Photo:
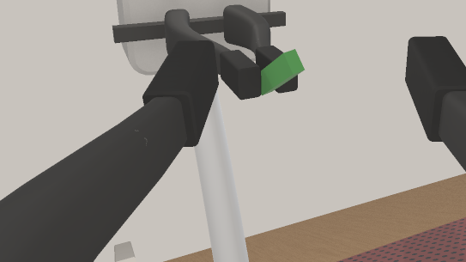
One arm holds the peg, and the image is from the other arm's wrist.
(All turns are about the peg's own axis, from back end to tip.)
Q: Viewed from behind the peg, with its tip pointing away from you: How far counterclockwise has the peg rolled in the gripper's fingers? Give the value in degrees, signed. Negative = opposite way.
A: -12
